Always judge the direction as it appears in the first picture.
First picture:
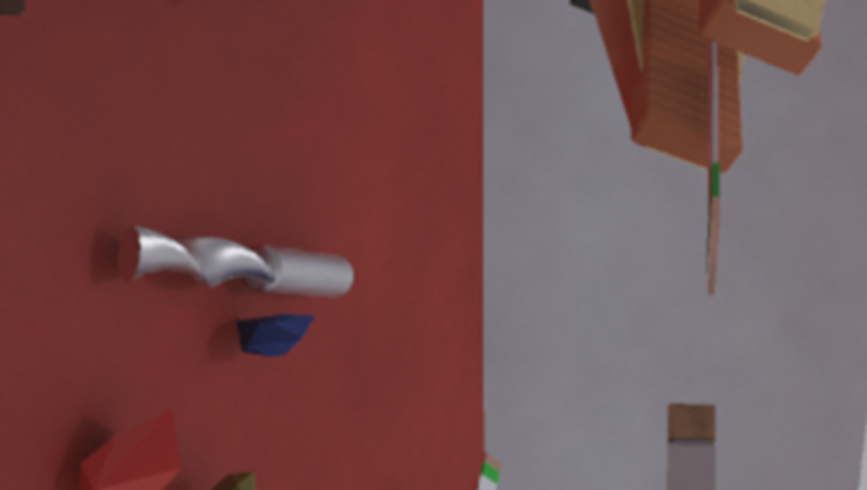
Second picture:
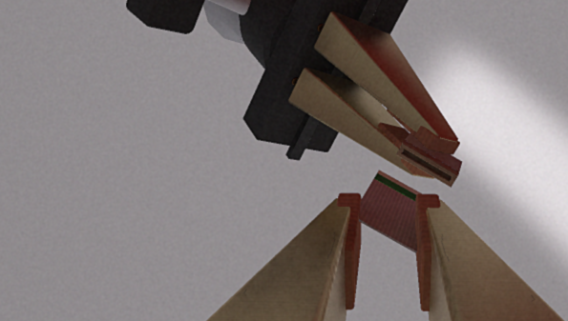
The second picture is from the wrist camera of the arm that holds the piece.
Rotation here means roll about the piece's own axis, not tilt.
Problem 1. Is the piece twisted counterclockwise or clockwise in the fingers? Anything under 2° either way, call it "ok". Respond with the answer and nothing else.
Counterclockwise
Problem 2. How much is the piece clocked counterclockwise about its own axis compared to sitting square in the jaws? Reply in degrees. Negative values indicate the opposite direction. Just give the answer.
27
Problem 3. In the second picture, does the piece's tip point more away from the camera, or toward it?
Away
